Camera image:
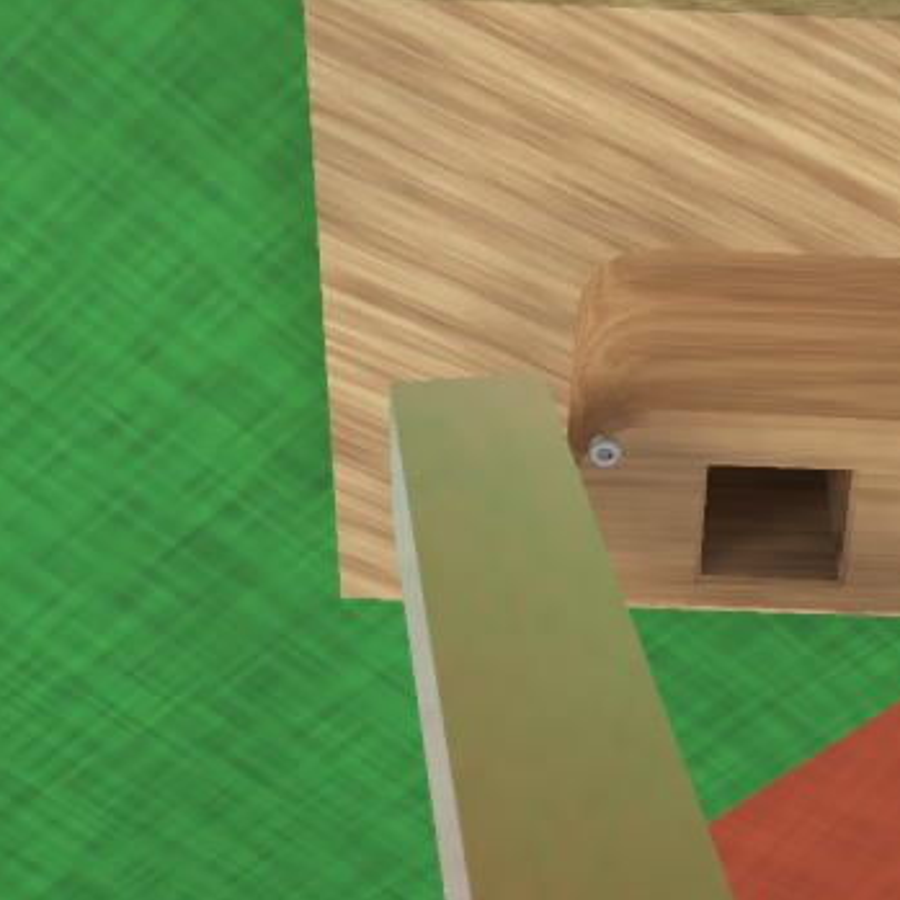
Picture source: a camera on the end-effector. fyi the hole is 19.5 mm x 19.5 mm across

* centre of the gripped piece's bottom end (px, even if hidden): [466, 444]
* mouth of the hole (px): [775, 527]
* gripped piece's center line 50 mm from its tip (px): [520, 666]
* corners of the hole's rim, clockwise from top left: [707, 468], [853, 474], [839, 584], [699, 579]
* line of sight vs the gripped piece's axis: 27 deg
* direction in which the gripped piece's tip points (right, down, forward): [-0.23, -0.32, 0.92]
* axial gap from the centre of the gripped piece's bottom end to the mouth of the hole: 7.5 mm
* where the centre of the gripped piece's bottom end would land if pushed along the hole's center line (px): [472, 408]
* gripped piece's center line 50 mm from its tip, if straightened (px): [416, 750]
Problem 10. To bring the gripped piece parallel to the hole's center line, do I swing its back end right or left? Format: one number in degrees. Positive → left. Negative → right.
12
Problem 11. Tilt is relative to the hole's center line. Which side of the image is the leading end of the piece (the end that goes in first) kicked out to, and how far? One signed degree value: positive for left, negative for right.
12°
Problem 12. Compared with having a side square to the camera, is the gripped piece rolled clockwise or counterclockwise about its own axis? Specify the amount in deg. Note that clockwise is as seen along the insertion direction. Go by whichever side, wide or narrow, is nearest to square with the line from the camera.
clockwise, 11 deg
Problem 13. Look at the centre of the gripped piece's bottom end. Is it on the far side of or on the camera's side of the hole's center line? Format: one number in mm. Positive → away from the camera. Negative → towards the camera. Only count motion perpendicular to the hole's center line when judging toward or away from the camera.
-18.7
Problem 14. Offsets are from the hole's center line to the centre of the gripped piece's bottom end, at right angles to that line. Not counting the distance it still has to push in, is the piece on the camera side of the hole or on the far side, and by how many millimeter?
On the camera side, 18.7 mm.
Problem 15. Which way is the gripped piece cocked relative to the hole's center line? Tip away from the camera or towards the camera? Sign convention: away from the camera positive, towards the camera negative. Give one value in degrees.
12
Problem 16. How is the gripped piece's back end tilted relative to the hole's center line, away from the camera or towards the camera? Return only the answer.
towards
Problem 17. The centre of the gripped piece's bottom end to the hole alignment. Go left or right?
right
